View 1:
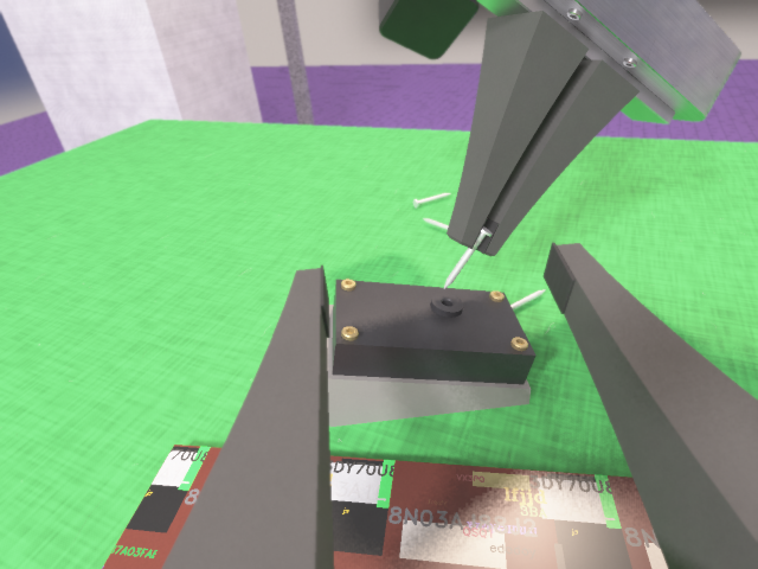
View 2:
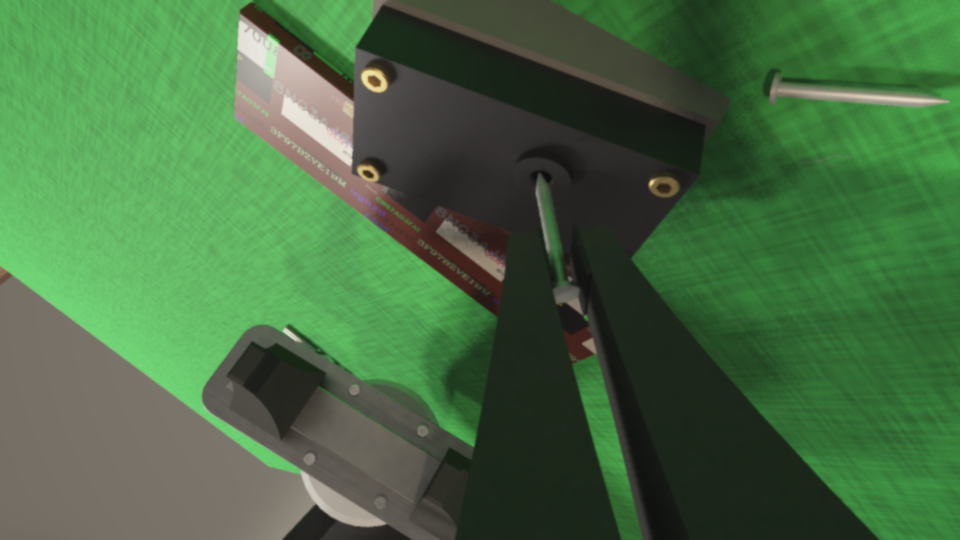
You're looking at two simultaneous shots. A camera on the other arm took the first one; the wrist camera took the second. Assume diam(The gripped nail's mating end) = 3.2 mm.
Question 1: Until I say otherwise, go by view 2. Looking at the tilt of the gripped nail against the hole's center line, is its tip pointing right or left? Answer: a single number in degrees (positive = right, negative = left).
-22
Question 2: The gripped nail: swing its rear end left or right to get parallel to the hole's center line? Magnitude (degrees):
22° left
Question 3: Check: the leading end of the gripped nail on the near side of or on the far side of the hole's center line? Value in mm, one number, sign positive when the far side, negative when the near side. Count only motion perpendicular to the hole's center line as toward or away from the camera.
-5.5
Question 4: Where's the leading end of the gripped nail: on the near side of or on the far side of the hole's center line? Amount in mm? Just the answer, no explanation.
5.5 mm to the near side
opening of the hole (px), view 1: (447, 302)
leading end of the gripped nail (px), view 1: (444, 288)
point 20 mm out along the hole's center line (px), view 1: (457, 263)
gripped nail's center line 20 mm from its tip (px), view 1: (469, 252)
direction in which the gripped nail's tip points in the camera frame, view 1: [-0.49, 0.78, 0.40]
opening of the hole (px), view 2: (541, 179)
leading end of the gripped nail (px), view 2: (539, 173)
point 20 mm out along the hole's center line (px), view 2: (521, 244)
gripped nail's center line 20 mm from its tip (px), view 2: (553, 245)
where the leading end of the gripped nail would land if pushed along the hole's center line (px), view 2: (542, 163)
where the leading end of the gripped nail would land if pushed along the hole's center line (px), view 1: (442, 295)
